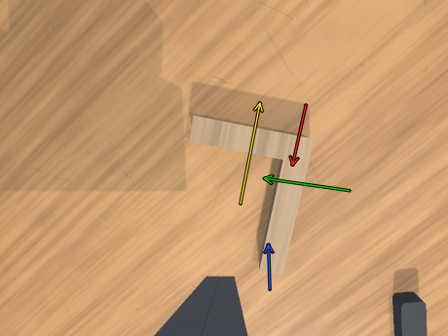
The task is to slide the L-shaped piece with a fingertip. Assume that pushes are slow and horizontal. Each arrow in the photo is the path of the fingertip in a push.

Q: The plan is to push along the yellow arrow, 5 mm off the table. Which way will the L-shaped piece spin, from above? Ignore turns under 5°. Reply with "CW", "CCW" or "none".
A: CW
